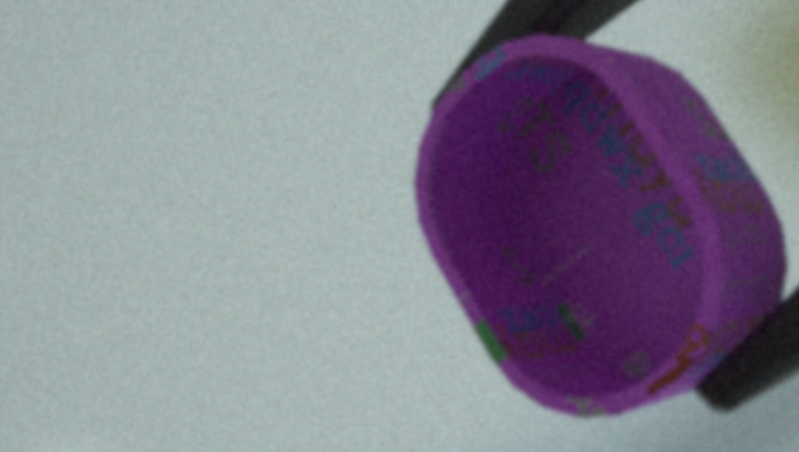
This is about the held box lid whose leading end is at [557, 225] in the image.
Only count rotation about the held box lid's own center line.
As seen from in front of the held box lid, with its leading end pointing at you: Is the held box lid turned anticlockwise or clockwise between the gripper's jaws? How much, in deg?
13° clockwise
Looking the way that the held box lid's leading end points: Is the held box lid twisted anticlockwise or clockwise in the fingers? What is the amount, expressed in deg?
13° anticlockwise
